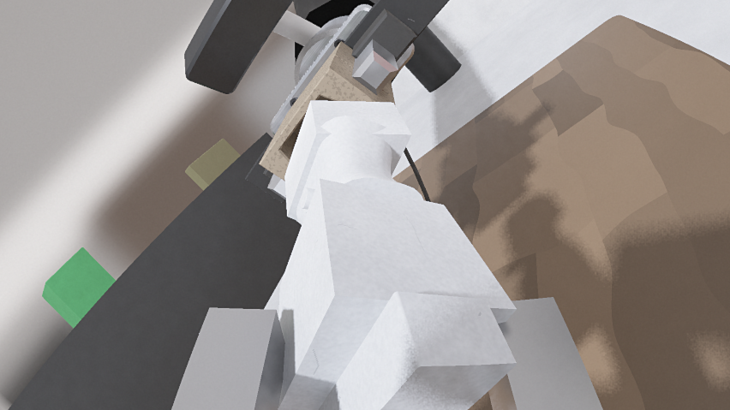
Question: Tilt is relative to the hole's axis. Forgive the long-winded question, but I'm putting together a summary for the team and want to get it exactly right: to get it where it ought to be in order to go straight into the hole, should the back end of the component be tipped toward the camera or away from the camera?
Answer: Toward
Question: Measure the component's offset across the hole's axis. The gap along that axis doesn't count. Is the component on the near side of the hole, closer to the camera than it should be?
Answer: Yes
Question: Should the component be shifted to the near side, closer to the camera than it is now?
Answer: No
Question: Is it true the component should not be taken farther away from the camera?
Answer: No
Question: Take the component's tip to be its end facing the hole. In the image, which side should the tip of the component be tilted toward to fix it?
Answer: Right
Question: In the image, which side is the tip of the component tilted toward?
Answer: Left
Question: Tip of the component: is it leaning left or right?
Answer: Left.
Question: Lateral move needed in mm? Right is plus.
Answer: -0.9 mm
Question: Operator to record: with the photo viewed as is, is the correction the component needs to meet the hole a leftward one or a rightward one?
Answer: Leftward
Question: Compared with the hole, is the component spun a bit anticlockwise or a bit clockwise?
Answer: anticlockwise
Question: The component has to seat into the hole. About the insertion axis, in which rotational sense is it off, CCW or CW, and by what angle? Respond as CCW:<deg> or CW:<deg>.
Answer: CCW:17
